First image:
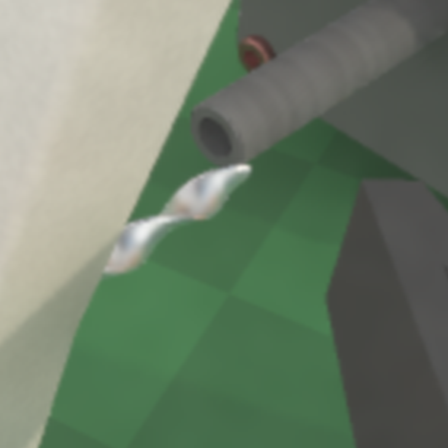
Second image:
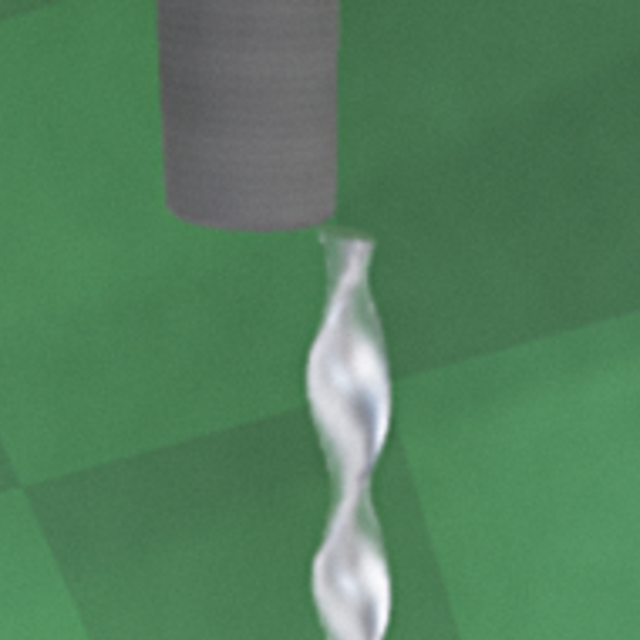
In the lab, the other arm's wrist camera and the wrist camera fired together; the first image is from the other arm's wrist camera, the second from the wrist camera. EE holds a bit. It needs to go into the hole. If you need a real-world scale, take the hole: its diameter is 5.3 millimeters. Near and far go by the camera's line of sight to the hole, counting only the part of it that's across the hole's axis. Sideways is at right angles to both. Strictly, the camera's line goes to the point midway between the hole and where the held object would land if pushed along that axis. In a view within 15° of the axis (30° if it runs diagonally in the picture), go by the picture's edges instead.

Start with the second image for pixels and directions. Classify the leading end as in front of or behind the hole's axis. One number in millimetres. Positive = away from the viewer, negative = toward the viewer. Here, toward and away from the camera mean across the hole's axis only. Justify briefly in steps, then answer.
The second image: leading end at (346, 233), hole at (251, 214)
The first image: leading end at (238, 173), hole at (214, 138)
Let g be the gap along the axis, d the offset away from the second image's camera, and s the offset to the right in the second image
s ≈ 5.0 mm
In the second image it looks 0.8 mm out along the axis: 0.98 g - 0.19 d + 0.01 s = 0.8
In the first image it looks -0.1 mm out along the axis: 0.83 g + 0.48 d - 0.3 s = -0.1
Solving: g = 1.0 mm, d = 1.2 mm
Answer: 1.2
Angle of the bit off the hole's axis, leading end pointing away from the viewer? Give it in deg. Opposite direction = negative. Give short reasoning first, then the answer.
Leading end at (346, 233)
20 mm back along its center line: (350, 591)
If it were straight, that would be at (341, 589)
The difference has a component of 1.5 px toward the viewer
At about 6.8 px/mm, that's 1.5 / 6.8 = 0.2 mm
Its rear end leans asin(0.2 / 20) = 1° that way, so its leading end points away from the viewer
Answer: 1
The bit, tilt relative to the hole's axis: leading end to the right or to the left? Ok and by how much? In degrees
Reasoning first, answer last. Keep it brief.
Leading end at (346, 233)
20 mm back along its center line: (350, 591)
If it were straight, that would be at (341, 589)
The difference has a component of 9.4 px to the right
At about 16.72 px/mm, that's 9.4 / 16.72 = 0.6 mm
Its rear end leans asin(0.6 / 20) = 2° that way, so its leading end points to the left
Answer: 2 degrees left
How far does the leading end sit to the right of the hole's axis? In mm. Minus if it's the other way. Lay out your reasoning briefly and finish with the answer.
Leading end at (346, 233), hole at (251, 214)
Gap along the axis ≈ 1.0 mm
Pushed straight in, it lands at (347, 213)
Its miss has a component of 96.1 px to the right
Scale that way ≈ 19.39 px/mm
Offset = 96.1 / 19.39 = 5.0 mm
Answer: 5.0
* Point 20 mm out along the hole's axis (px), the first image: (84, 219)
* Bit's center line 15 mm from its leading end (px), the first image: (144, 237)
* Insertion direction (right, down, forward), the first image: [0.79, -0.44, 0.42]
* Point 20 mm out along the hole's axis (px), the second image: (257, 580)
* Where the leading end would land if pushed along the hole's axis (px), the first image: (244, 169)
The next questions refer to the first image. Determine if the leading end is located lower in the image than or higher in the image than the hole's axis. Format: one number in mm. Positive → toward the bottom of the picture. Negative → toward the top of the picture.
4.9
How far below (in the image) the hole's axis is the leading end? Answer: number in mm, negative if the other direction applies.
4.9
